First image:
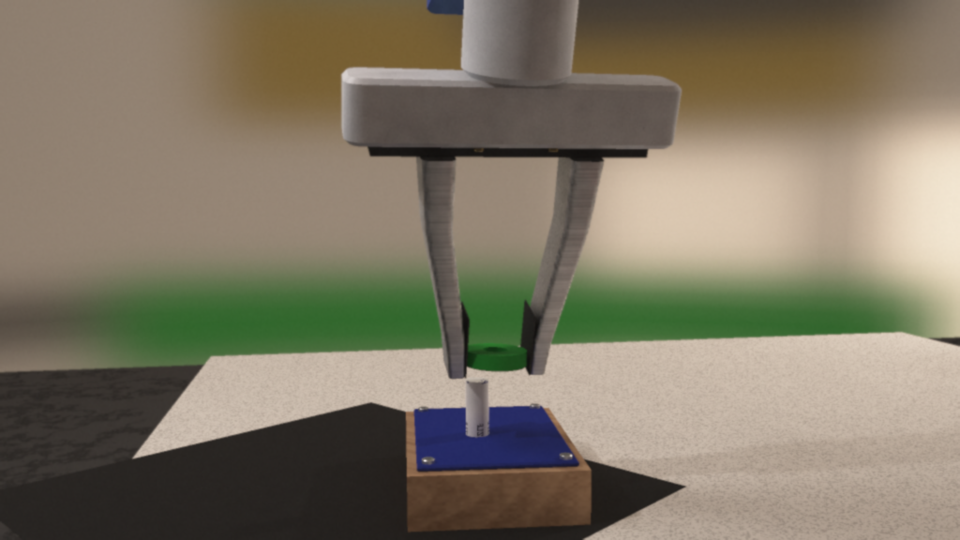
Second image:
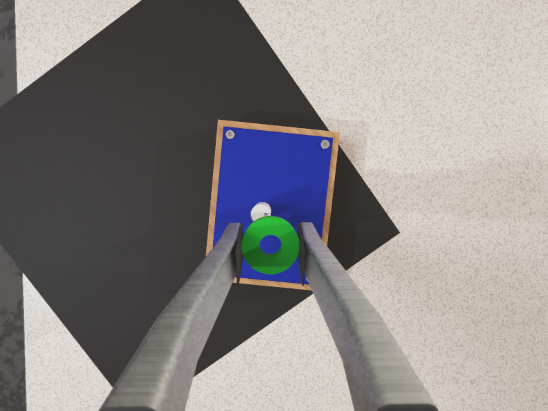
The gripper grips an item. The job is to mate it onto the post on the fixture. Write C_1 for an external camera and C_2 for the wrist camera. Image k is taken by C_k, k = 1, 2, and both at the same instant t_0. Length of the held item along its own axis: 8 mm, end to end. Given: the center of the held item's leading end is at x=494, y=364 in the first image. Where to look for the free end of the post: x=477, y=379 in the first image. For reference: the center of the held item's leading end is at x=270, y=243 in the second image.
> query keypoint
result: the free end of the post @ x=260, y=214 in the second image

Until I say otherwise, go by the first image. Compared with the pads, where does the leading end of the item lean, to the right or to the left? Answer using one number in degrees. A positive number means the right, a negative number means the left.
-2
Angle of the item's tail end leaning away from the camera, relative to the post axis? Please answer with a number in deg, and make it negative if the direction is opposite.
-1
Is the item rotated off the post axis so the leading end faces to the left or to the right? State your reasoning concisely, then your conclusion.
Leading end at x=494, y=364
10 mm back along its center line: x=495, y=345
If it were straight, that would be at x=494, y=345
The difference has a component of 0.8 px to the right
At about 1.98 px/mm, that's 0.8 / 1.98 = 0.4 mm
Its tail end leans asin(0.4 / 10) = 2° that way, so its leading end points to the left
Answer: Left
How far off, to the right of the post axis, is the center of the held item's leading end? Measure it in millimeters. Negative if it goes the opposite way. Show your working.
Leading end at x=494, y=364, post at x=477, y=379
Gap along the axis ≈ 11.0 mm
Pushed straight on, it lands at x=494, y=385
Its miss has a component of 17.4 px to the right
Scale that way ≈ 1.93 px/mm
Offset = 17.4 / 1.93 = 9.0 mm
Answer: +9.0
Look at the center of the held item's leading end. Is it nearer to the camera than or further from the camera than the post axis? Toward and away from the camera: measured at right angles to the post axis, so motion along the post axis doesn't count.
Nearer
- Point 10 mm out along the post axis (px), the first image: x=477, y=360
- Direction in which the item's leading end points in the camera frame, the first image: [-0.04, 0.99, 0.11]
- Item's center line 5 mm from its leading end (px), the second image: x=270, y=245
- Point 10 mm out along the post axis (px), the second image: x=260, y=215
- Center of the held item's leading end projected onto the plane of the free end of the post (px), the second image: x=270, y=239
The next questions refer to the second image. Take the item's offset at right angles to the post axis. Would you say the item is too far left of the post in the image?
No
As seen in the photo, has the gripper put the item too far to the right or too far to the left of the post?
It has put it too far to the right.
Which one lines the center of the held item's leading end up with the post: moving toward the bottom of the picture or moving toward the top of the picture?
Up
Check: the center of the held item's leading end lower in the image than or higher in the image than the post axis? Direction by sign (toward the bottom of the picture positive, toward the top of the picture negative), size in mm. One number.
+15.9
